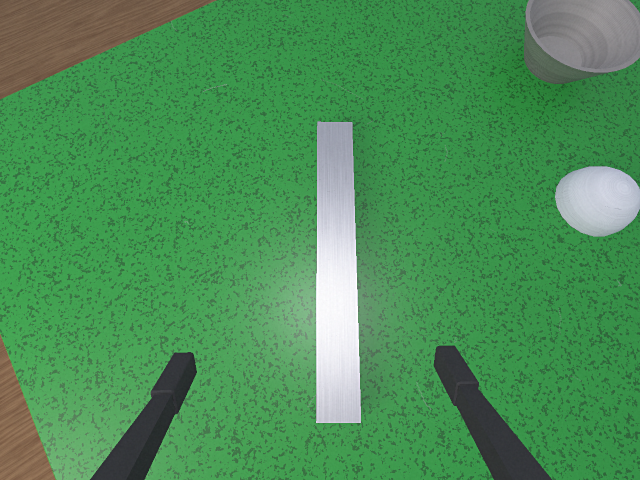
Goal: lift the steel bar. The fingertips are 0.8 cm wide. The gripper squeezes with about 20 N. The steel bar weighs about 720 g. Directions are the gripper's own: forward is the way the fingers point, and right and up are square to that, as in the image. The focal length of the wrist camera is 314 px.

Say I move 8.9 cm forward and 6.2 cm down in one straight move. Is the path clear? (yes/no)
no

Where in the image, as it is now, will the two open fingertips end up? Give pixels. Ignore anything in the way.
[251, 345] and [379, 341]

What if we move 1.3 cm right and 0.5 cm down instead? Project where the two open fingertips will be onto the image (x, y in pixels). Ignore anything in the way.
[230, 371] and [464, 364]
